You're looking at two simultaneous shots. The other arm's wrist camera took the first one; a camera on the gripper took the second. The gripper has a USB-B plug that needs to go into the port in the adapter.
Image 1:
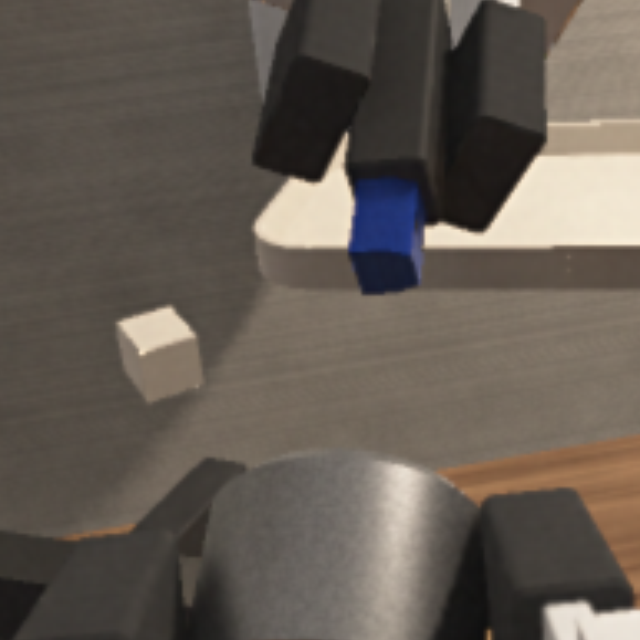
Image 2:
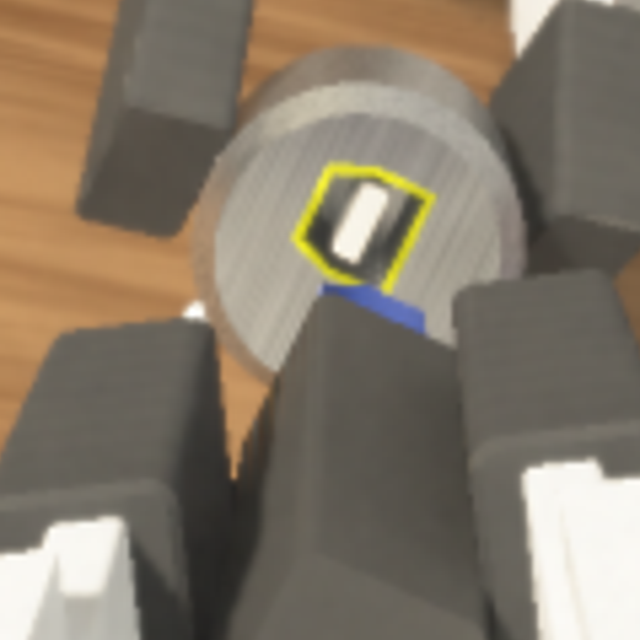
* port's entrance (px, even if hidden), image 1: (357, 498)
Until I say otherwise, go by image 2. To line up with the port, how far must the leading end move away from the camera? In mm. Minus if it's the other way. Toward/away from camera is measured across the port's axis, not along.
0
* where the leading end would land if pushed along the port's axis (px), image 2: (358, 223)
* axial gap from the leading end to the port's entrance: 29 mm
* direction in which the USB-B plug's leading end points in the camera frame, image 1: [-0.06, 0.73, -0.68]
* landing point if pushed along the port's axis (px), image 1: (359, 498)
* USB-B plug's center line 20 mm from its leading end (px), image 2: (349, 454)
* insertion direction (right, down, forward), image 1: [-0.07, 0.73, -0.67]
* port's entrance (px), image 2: (360, 225)
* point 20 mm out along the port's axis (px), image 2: (356, 300)
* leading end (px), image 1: (385, 273)
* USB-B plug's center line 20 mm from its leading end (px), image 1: (397, 152)
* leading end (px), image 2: (352, 339)
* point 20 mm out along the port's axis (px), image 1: (376, 337)
